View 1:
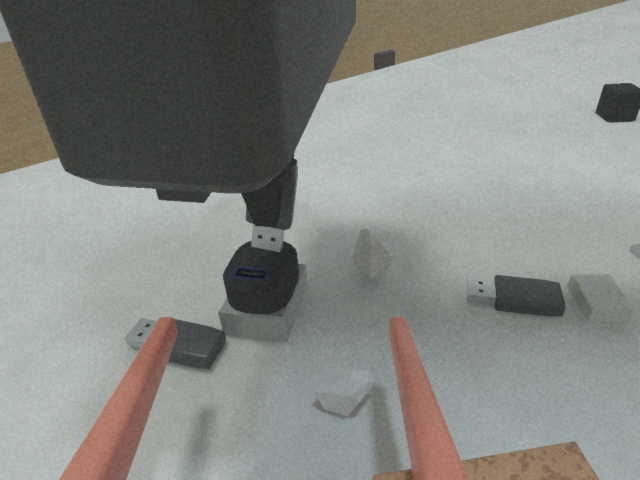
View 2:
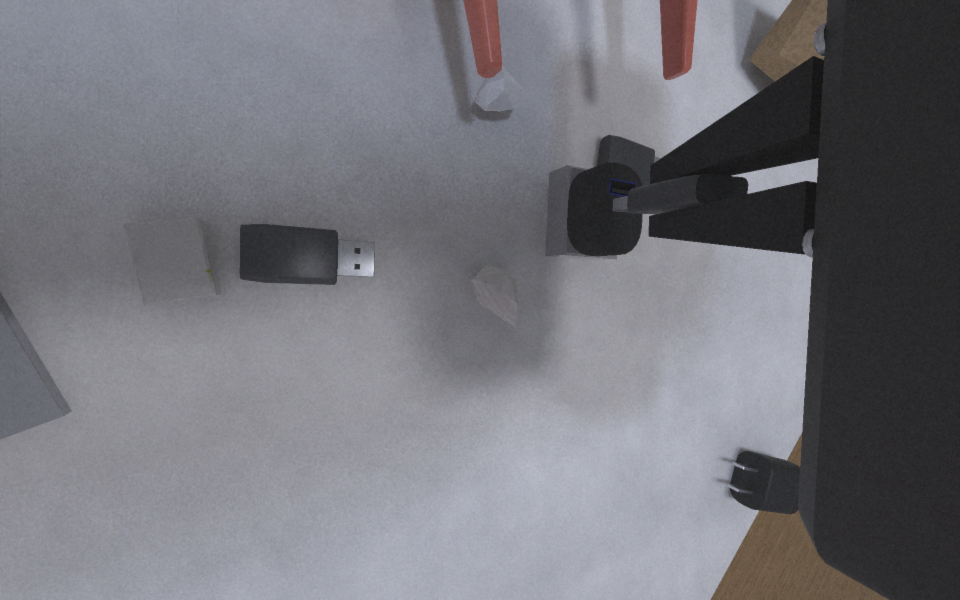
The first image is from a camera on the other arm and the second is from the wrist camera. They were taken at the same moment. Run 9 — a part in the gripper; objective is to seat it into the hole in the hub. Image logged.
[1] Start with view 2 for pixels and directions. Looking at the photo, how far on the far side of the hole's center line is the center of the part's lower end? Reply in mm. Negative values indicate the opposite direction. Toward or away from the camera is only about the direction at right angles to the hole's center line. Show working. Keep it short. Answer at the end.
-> View 2: leading end at [627, 205], hole at [622, 188]
View 1: leading end at [267, 246], hole at [250, 273]
Let g be the gap along the axis, d the offset away from view 2's camera, and s the offset downward in view 2
s ≈ 6.5 mm
In view 2 it looks 0.3 mm out along the axis: 0.72 g + 0.7 d - 0.02 s = 0.3
In view 1 it looks 8.2 mm across the axis (right is positive): -0.99 d + 0.14 s = 8.2
Solving: g = 7.8 mm, d = -7.4 mm
Final answer: -7.4
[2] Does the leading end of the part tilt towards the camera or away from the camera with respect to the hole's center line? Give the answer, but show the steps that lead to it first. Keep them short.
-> Leading end at [627, 205]
30 mm back along its center line: [694, 194]
If it were straight, that would be at [708, 188]
The difference has a component of 13.0 px towards the camera
At about 2.42 px/mm, that's 13.0 / 2.42 = 5.4 mm
Its tail end leans asin(5.4 / 30) = 10° that way, so its leading end points away from the camera
Final answer: Away
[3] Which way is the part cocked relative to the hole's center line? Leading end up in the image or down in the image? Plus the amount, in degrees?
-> Up, 1°
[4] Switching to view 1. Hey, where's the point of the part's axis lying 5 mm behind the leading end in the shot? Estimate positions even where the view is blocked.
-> [267, 236]
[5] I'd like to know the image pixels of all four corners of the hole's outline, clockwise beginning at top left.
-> [238, 267], [267, 271], [263, 279], [234, 275]
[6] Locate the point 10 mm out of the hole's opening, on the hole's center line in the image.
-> [247, 253]
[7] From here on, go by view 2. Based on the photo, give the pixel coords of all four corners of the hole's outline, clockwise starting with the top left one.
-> [610, 179], [635, 184], [634, 197], [609, 192]
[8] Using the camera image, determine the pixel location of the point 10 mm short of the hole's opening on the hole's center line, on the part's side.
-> [644, 182]
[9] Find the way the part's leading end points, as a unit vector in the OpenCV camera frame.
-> [-0.25, -0.14, 0.96]
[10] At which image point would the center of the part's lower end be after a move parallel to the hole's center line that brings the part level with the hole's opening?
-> [611, 209]
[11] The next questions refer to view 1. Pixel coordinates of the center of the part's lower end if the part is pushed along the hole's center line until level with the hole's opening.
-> [269, 261]
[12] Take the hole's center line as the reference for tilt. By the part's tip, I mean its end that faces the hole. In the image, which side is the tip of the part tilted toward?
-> Left
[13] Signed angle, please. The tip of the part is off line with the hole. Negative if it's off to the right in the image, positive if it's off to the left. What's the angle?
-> 10°
